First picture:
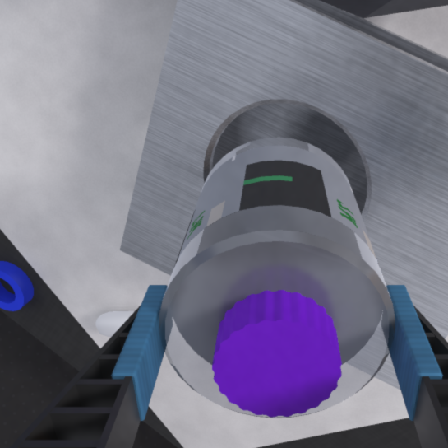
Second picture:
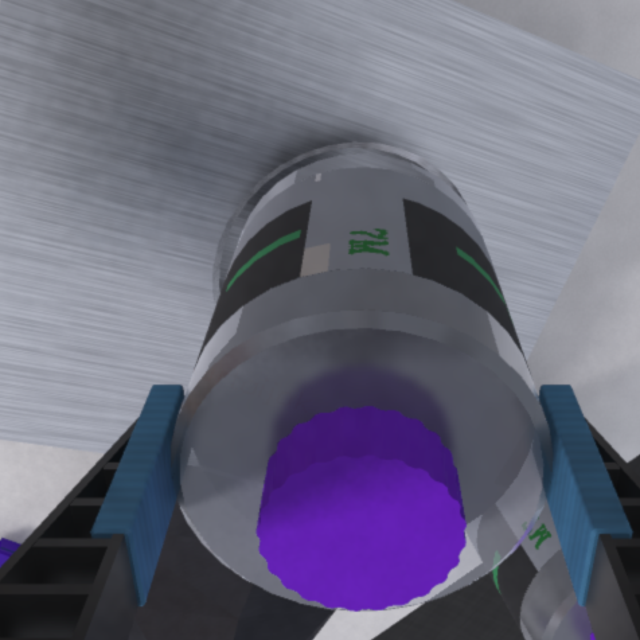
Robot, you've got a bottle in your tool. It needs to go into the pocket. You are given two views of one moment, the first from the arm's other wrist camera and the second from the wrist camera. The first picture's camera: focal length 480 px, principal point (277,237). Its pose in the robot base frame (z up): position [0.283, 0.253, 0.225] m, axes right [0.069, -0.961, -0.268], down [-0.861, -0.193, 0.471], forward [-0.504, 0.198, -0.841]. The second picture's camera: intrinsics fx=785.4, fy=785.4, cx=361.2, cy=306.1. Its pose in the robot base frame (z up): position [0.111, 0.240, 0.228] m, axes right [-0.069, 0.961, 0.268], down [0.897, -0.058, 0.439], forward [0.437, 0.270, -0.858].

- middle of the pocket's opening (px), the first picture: (283,187)
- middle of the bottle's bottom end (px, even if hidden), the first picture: (277,211)
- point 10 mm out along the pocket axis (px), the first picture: (277,196)
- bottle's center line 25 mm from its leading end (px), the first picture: (277,239)
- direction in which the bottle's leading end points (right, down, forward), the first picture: [0.00, -0.47, 0.88]
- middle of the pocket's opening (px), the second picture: (350,277)
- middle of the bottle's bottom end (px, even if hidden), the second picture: (361,272)
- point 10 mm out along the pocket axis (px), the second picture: (360,292)
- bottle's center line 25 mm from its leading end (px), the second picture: (361,320)
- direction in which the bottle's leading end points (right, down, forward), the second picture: [0.00, -0.47, 0.88]
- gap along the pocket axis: 11.1 mm
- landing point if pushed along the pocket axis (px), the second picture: (350,256)
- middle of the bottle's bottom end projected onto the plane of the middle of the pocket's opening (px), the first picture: (283,200)

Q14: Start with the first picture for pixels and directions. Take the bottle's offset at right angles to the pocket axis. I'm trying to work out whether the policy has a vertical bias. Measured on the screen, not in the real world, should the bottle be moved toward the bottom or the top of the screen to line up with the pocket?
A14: Top

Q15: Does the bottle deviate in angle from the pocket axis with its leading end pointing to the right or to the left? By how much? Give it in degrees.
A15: left, 15.5°

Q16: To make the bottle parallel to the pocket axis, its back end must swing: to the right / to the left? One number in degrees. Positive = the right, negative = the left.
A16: -15.5
